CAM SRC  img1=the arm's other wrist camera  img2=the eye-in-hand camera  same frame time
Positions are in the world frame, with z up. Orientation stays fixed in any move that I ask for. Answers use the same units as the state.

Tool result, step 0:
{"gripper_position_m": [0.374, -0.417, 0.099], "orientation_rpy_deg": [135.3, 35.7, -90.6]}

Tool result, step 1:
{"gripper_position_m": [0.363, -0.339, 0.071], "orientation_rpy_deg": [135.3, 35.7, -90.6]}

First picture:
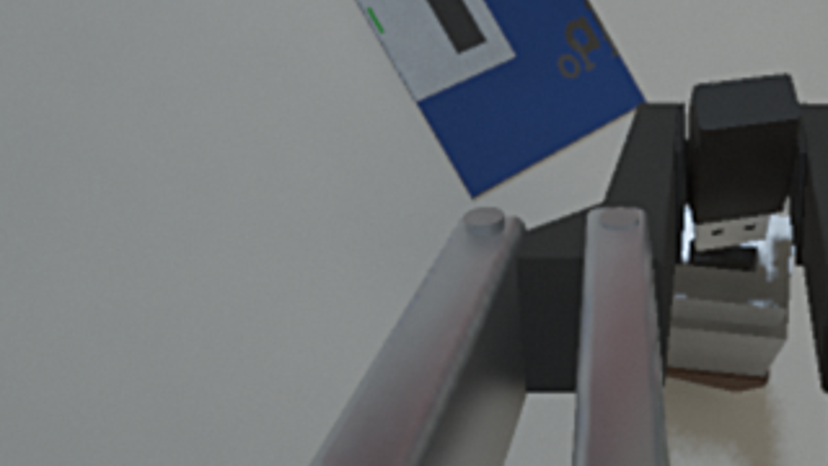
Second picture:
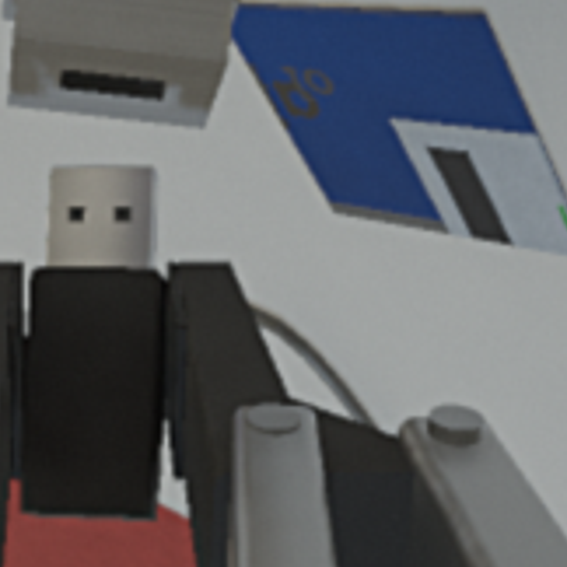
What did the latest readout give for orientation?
[135.3, 35.7, -90.6]

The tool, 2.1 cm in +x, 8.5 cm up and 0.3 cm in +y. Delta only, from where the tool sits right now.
[0.021, 0.003, 0.085]

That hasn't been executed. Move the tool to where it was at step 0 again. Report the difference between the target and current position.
[0.011, -0.078, 0.028]
